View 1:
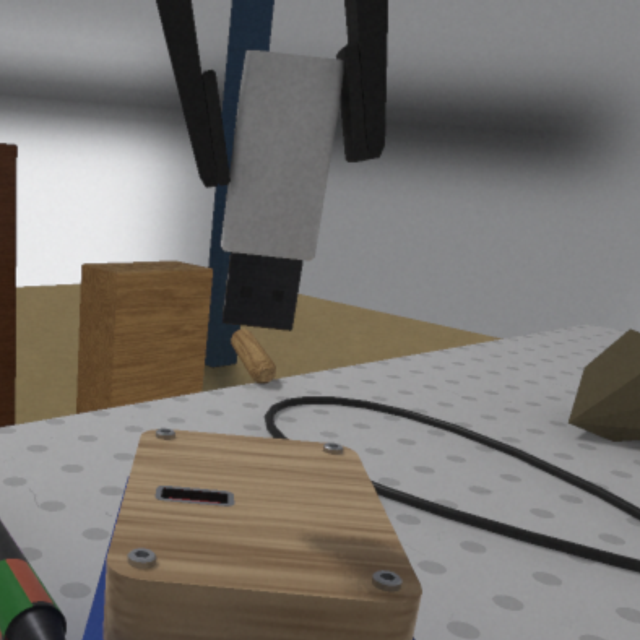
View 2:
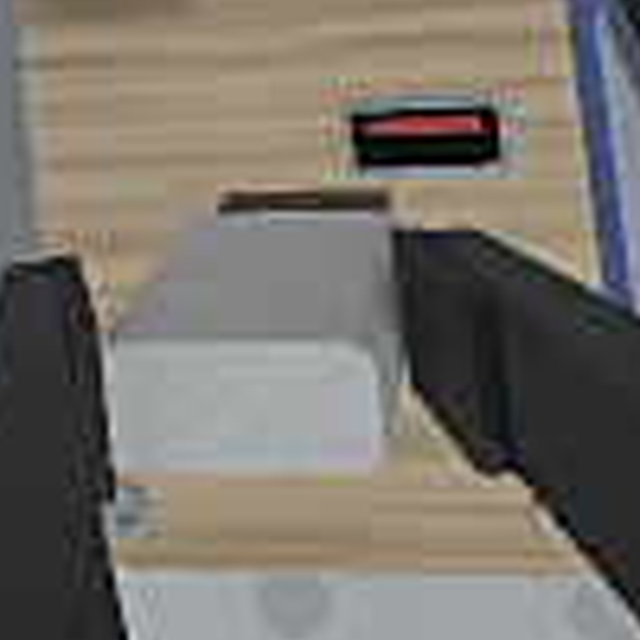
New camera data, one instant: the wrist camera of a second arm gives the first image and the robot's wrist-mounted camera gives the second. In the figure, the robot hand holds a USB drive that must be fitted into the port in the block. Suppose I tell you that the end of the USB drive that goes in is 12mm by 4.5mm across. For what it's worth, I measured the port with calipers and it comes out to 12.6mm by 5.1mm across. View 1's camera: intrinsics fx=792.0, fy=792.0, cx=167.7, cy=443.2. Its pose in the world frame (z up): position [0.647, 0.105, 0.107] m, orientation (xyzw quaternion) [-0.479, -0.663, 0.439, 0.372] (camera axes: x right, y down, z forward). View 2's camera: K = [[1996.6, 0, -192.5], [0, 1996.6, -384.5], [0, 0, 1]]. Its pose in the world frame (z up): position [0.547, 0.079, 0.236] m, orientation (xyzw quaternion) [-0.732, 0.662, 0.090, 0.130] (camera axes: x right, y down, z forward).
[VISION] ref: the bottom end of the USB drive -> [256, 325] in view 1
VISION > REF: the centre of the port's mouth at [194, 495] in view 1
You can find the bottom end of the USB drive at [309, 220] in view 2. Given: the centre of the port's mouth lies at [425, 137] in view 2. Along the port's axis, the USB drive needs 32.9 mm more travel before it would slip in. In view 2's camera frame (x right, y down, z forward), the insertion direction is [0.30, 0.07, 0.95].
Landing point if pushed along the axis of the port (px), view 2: [333, 140]
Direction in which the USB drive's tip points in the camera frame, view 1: [-0.10, 0.94, 0.32]

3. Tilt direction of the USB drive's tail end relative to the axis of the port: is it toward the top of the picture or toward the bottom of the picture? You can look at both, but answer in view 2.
Down

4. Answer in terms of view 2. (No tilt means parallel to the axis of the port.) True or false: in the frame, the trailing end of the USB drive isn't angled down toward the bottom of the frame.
False

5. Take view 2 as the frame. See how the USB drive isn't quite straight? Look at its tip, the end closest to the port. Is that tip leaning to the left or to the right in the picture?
Right
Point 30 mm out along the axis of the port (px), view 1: [209, 338]
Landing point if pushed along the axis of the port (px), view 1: [237, 499]

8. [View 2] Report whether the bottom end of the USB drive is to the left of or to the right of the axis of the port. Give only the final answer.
Left

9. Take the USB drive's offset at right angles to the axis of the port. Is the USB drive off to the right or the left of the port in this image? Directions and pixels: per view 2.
The left
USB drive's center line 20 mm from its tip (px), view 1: [273, 204]
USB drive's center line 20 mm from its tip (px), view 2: [280, 295]

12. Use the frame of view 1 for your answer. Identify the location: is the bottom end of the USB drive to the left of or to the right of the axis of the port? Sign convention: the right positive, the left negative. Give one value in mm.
7.9
